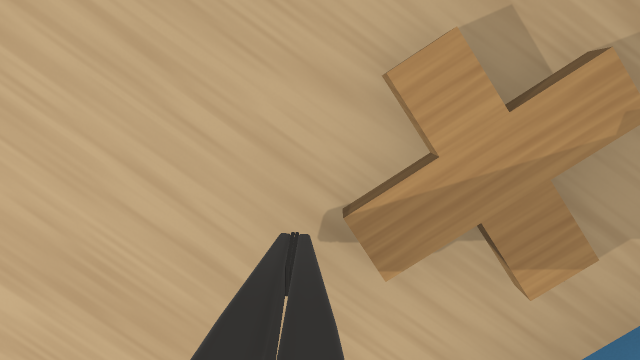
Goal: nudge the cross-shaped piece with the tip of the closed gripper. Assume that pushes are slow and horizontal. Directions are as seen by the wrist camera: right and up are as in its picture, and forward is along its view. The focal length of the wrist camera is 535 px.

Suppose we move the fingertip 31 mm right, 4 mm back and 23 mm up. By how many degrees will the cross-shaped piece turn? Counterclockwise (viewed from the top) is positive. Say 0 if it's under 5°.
-10
